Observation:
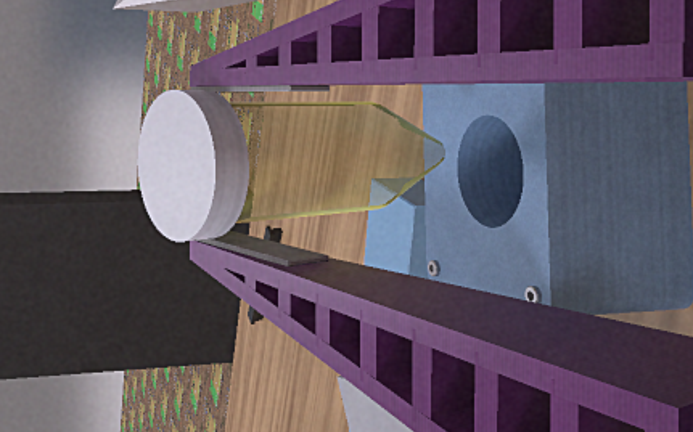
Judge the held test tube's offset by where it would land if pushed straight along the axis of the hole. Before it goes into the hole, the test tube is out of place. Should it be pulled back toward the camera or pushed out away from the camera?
Pushed out

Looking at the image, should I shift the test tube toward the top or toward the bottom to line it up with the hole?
Shift it toward the bottom of the image.

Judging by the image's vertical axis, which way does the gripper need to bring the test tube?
Down

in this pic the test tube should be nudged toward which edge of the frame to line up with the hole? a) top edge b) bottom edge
b

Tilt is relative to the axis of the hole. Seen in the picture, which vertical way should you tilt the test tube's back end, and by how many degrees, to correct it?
Up, 2°

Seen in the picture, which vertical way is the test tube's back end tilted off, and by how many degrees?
Down, 2°

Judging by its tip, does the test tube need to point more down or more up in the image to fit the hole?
down

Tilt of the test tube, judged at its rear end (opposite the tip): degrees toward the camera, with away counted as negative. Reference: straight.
18°

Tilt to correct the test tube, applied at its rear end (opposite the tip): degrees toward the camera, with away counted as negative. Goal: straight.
-18°
